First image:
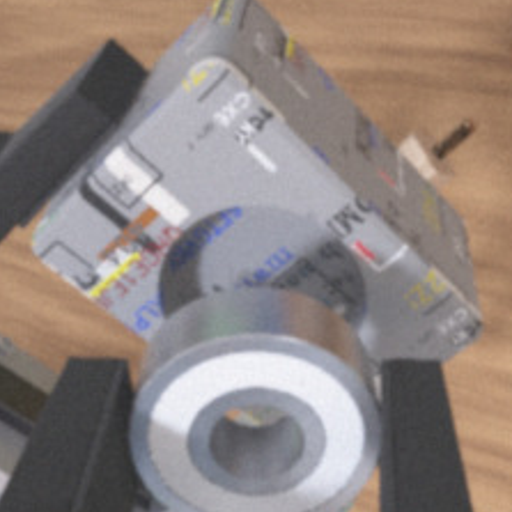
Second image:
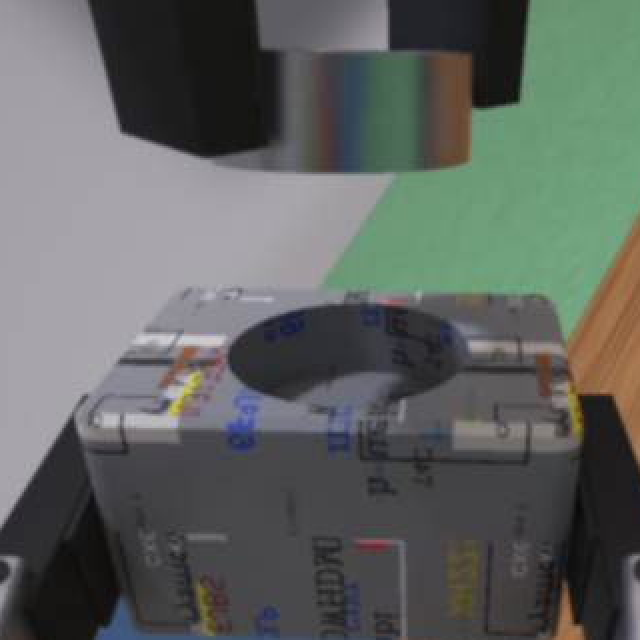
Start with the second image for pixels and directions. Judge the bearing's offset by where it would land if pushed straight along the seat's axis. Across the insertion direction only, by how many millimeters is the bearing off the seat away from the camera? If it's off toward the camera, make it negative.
+2.3 mm

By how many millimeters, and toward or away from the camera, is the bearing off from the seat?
2.3 mm away from the camera.

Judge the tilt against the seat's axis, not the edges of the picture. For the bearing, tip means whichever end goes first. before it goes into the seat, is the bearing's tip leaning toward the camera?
yes

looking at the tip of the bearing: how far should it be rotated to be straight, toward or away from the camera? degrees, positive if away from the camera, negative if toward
+6°

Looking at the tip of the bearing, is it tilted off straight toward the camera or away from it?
Toward
